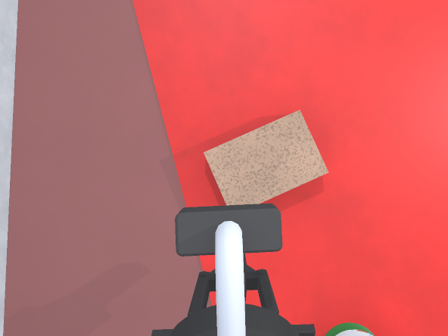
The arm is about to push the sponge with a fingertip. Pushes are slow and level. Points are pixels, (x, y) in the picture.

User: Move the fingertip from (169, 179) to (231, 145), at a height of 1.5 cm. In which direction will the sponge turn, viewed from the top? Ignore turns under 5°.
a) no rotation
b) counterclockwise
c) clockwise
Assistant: c
